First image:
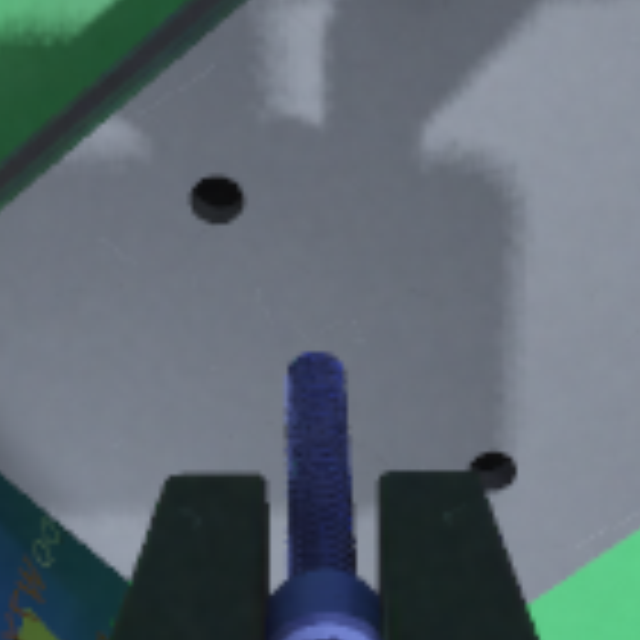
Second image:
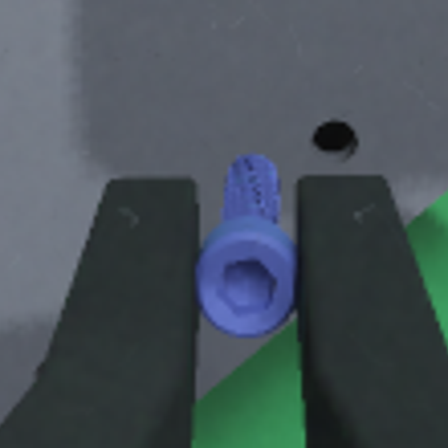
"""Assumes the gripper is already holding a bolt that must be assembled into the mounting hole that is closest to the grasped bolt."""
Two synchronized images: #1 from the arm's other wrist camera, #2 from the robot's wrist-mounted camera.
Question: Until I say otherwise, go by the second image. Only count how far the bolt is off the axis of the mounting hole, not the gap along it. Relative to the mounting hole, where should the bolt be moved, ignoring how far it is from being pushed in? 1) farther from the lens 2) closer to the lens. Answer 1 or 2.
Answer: 1
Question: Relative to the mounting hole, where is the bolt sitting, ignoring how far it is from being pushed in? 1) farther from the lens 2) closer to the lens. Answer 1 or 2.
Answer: 2
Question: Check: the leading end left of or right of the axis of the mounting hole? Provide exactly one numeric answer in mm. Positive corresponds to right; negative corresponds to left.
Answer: -11
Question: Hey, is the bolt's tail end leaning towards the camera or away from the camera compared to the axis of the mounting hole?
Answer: towards
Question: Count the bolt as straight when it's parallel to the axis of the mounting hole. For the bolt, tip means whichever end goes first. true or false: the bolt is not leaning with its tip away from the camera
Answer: false
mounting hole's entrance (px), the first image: (217, 200)
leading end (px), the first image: (315, 373)
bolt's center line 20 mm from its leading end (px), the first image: (320, 523)
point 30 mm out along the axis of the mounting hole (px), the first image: (195, 338)
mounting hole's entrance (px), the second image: (334, 142)
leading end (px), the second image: (252, 178)
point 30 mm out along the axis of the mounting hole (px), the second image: (354, 238)
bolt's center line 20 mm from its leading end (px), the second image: (249, 234)
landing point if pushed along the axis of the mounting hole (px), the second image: (251, 101)
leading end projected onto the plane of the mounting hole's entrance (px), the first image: (315, 245)
